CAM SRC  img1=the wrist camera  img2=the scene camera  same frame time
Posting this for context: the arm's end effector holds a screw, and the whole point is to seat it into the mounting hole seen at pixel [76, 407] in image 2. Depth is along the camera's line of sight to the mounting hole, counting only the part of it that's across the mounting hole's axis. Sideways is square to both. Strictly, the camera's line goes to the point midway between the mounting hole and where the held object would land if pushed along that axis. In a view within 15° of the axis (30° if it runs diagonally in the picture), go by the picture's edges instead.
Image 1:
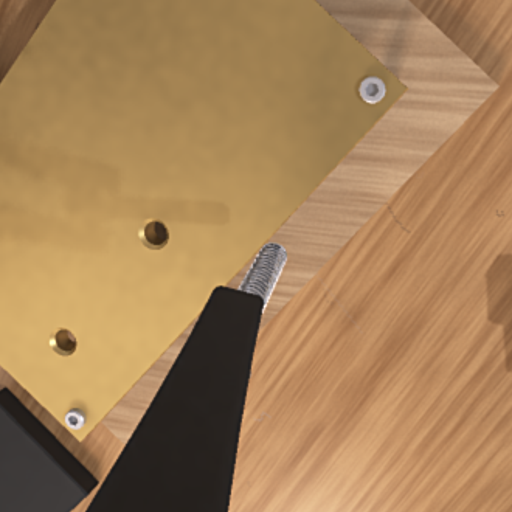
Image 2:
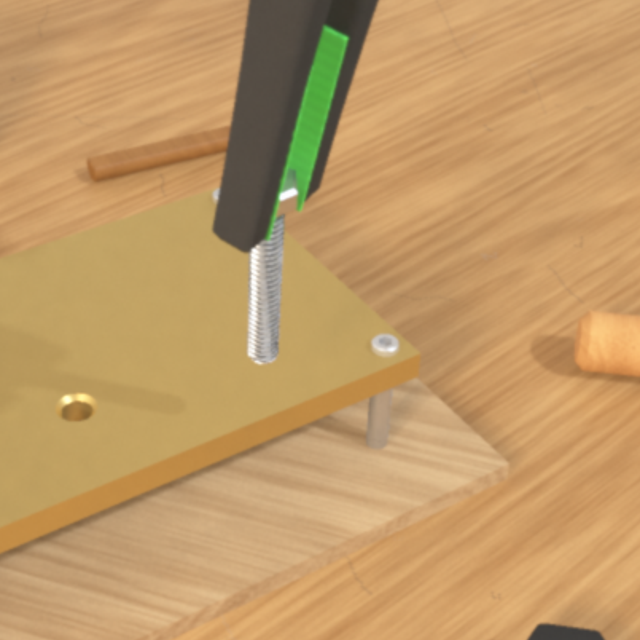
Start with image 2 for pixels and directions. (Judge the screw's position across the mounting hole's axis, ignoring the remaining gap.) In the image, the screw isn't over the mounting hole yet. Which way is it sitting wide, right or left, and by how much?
Right, 36.9 mm
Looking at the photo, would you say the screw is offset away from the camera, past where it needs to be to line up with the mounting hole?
No
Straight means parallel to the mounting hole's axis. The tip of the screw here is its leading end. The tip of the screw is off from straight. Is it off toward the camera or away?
away
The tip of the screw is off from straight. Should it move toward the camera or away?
toward
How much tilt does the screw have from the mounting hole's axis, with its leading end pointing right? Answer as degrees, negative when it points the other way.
0
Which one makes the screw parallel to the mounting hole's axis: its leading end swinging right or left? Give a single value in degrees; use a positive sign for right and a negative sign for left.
0
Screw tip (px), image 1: [273, 254]
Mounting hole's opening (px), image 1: [153, 234]
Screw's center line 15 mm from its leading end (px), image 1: [256, 287]
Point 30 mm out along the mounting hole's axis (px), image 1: [85, 265]
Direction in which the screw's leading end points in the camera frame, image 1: [0.13, -0.36, 0.93]
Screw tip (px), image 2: [262, 352]
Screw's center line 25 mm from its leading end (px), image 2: [265, 259]
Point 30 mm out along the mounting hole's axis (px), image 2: [62, 288]
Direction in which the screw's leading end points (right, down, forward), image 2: [-0.03, 0.61, 0.79]
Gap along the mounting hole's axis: 21.5 mm
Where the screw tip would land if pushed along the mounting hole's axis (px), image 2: [262, 436]
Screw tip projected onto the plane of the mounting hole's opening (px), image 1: [298, 232]
